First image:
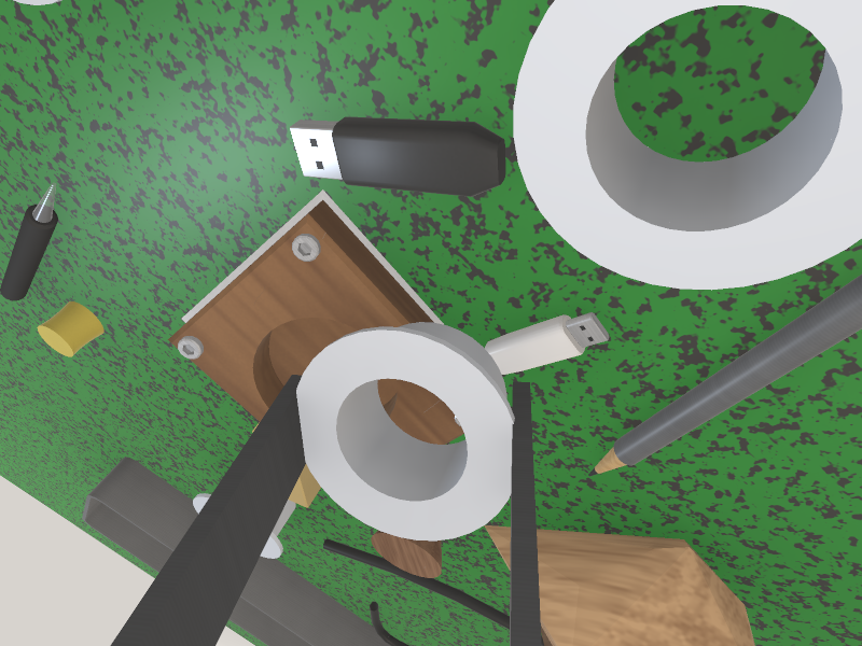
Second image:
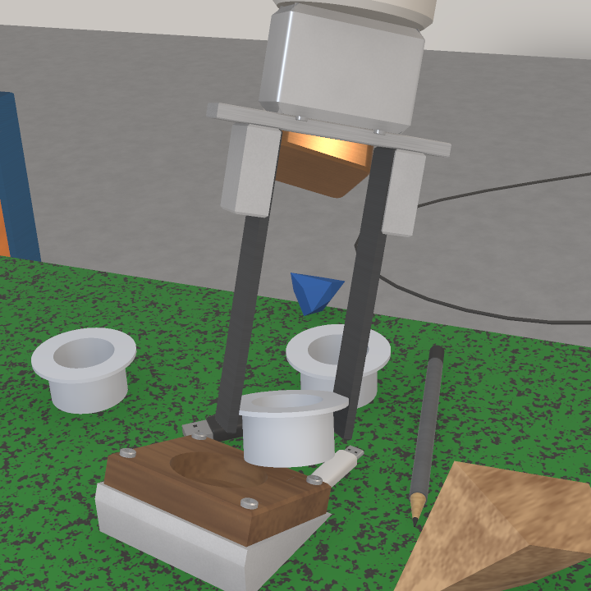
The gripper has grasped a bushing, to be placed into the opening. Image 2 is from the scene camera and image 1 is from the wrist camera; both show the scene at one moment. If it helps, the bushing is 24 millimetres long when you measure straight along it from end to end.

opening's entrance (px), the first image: (324, 382)
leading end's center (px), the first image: (432, 392)
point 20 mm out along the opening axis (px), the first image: (300, 429)
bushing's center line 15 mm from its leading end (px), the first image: (412, 422)
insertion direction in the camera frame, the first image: [0.12, -0.47, 0.87]
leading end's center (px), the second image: (289, 456)
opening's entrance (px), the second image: (218, 469)
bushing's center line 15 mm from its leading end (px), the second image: (287, 421)
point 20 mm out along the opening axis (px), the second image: (226, 422)
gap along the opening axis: 6.6 mm
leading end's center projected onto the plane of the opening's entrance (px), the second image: (286, 470)
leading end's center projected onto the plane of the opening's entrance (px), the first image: (435, 378)
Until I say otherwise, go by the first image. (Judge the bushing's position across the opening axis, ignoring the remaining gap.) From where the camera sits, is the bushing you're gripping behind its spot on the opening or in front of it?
In front
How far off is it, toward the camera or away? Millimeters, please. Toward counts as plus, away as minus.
+13.8 mm
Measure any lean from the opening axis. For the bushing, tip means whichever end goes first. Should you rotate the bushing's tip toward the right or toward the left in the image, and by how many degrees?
Toward the left, 12°
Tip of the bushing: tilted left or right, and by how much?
Right by 12°
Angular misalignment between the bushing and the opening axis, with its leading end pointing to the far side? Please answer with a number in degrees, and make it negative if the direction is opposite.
4
